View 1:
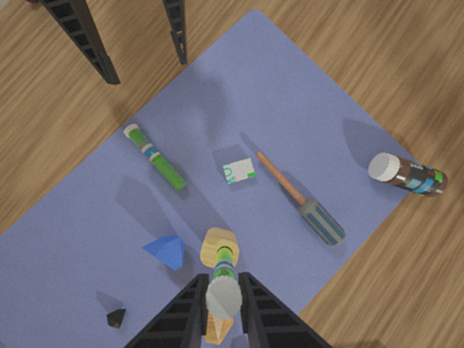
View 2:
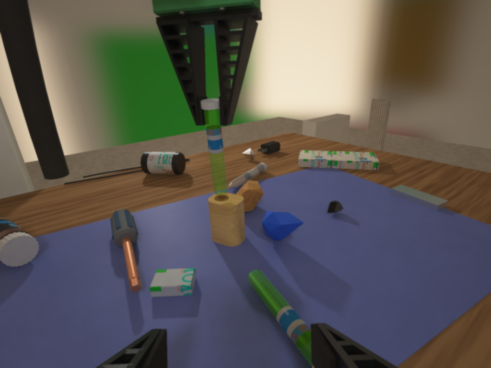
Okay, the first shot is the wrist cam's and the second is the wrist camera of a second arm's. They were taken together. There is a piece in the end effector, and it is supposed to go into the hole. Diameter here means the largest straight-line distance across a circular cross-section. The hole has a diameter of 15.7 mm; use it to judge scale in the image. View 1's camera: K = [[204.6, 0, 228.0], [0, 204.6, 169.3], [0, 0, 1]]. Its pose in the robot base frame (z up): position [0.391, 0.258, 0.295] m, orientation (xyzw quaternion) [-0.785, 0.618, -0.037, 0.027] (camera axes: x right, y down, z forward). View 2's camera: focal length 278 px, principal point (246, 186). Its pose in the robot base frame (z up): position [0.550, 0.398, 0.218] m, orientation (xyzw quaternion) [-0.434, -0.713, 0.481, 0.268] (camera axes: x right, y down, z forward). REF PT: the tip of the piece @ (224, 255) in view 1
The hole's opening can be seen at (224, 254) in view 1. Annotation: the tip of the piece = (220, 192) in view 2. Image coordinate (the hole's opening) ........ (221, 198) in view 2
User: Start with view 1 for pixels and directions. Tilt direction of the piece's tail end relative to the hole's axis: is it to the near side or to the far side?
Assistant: Near side
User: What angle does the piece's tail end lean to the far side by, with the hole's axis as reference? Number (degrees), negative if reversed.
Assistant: -6
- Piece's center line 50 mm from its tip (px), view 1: (224, 271)
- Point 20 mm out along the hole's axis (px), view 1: (225, 261)
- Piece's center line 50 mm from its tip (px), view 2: (215, 147)
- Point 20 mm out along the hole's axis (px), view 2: (220, 180)
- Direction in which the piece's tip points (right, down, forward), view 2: [0.05, 0.87, 0.49]
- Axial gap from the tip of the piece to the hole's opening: 8 mm
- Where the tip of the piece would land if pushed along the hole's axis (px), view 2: (221, 198)
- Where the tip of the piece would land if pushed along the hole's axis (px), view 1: (224, 252)
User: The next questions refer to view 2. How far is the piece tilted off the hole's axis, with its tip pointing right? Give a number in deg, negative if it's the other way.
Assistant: 2
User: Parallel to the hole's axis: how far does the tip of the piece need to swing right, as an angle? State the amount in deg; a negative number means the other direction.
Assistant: -2
